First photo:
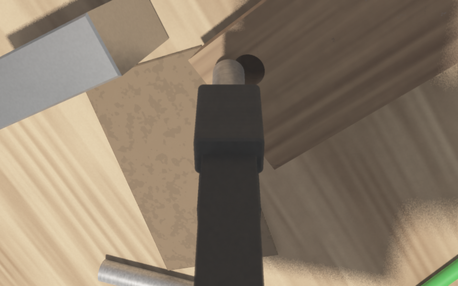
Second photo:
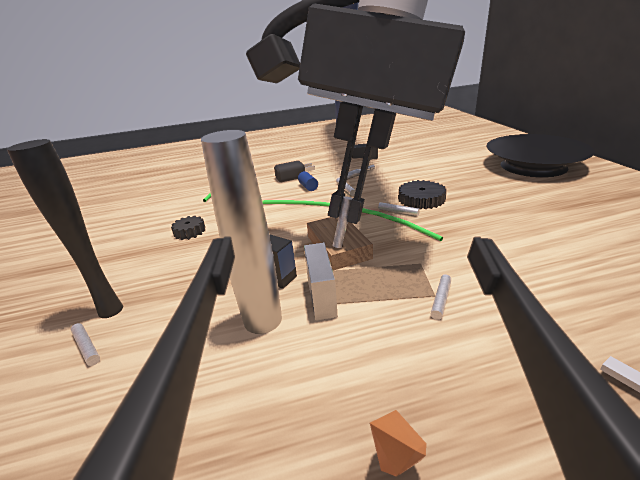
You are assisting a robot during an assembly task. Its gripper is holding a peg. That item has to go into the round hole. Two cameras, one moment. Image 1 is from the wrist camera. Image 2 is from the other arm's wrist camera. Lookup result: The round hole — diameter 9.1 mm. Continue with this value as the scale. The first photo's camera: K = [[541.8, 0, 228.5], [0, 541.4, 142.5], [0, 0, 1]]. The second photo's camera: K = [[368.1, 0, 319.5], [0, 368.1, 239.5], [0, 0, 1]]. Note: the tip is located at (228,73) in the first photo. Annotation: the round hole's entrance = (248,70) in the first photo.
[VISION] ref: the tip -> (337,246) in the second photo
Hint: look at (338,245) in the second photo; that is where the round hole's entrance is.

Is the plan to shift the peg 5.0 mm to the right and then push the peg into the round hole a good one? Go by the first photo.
Not yet. Tilt the peg's back end 13° to the left and 12° toward the top of the picture, pivoting on its tip. Then make that move, and push it straight in.
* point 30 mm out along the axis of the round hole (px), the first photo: (221,112)
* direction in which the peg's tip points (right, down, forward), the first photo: [0.00, -0.62, 0.79]
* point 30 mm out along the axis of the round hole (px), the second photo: (336,215)
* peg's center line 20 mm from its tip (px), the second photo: (341,225)
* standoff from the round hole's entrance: 2.4 mm
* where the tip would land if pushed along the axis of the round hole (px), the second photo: (337,248)
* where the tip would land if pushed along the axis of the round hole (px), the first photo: (230,70)
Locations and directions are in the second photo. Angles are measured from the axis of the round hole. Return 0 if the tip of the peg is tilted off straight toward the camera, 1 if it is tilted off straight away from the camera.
0
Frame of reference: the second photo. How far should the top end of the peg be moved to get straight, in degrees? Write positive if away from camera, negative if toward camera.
-9°
